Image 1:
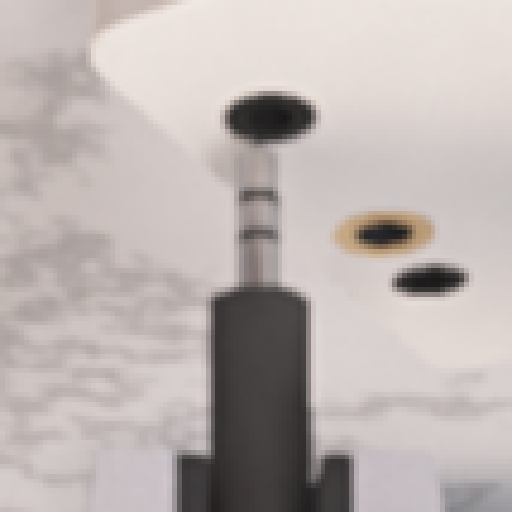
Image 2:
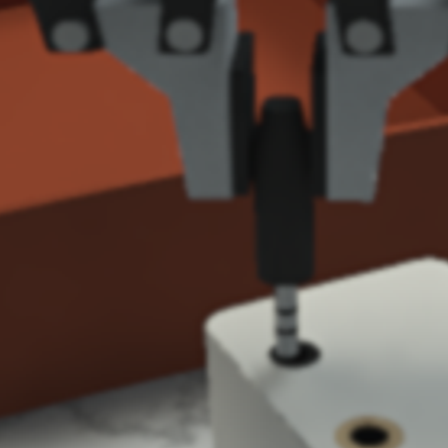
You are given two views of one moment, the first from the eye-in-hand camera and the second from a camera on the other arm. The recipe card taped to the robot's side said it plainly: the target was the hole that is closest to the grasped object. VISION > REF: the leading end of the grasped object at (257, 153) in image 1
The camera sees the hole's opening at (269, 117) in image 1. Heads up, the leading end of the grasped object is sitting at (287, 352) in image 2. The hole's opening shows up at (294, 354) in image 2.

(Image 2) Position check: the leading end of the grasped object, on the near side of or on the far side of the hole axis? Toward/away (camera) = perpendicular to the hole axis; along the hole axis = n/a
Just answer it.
near side
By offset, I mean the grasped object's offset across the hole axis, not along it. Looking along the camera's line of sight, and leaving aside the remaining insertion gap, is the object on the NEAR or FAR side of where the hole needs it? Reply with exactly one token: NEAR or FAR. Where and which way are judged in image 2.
NEAR
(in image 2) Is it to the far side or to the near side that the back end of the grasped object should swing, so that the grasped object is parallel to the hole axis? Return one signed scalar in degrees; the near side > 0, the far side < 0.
0
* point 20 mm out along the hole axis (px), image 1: (272, 342)
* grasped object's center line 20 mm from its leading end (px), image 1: (259, 374)
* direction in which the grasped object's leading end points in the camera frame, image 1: [0.00, -0.97, 0.23]
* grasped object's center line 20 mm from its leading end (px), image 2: (284, 237)
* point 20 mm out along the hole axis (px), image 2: (292, 240)
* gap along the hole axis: 1.8 mm
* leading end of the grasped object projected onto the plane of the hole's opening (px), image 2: (287, 362)
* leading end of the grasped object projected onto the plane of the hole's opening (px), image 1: (257, 133)
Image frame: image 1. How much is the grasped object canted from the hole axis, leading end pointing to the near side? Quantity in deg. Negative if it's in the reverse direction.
0
